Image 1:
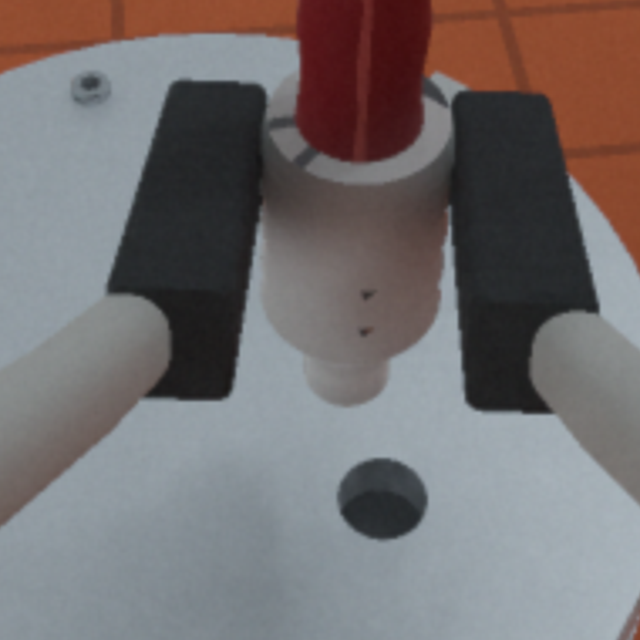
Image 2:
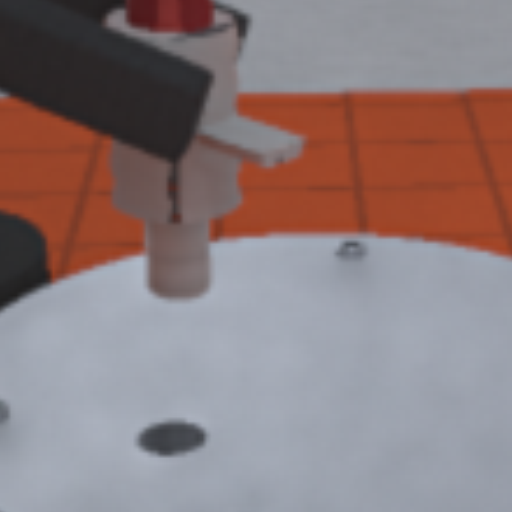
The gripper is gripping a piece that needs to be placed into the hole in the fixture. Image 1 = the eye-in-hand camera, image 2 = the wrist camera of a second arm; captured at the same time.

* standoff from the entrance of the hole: 17.7 mm
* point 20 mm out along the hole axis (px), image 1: (390, 373)
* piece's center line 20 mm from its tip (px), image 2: (173, 116)
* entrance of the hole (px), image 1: (382, 498)
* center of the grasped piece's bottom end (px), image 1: (346, 372)
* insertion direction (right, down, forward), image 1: [-0.01, 0.72, 0.69]
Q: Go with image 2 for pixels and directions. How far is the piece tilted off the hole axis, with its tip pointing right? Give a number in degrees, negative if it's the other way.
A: -2
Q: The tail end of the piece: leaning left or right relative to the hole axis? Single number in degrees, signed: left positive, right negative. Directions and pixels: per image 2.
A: -2
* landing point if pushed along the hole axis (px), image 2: (190, 424)
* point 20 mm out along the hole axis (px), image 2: (158, 281)
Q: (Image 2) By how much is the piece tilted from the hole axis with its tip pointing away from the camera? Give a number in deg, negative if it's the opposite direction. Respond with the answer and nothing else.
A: +1
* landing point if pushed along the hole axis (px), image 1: (342, 482)
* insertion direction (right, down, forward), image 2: [0.00, 0.85, 0.53]
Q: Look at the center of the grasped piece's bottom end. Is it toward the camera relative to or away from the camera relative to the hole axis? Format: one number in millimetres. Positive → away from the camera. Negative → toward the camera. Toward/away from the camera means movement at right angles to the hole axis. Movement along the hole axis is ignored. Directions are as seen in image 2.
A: +3.2
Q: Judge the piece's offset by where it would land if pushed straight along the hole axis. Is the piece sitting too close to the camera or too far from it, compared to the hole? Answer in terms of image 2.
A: Too far
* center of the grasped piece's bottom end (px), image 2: (179, 287)
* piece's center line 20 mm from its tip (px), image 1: (354, 213)
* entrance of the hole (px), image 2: (171, 438)
